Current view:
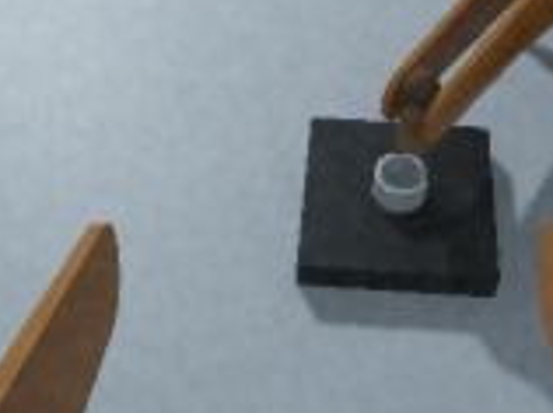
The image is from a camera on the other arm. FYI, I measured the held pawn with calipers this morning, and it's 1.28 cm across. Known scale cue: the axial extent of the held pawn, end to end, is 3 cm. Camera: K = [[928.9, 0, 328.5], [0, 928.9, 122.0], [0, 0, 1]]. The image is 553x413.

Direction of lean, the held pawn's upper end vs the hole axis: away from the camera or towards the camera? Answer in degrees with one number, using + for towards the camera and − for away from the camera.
0

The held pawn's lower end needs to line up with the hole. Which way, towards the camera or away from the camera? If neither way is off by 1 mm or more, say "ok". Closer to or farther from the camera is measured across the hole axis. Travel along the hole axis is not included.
Towards
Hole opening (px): [401, 172]
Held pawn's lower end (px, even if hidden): [414, 141]
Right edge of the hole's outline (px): [423, 175]
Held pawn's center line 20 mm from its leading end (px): [419, 97]
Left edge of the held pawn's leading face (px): [396, 138]
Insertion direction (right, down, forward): [-0.03, 0.68, 0.74]
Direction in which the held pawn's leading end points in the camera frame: [-0.01, 0.68, 0.73]
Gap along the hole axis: 7.4 mm
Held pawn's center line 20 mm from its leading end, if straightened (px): [420, 97]
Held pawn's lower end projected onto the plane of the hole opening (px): [412, 156]
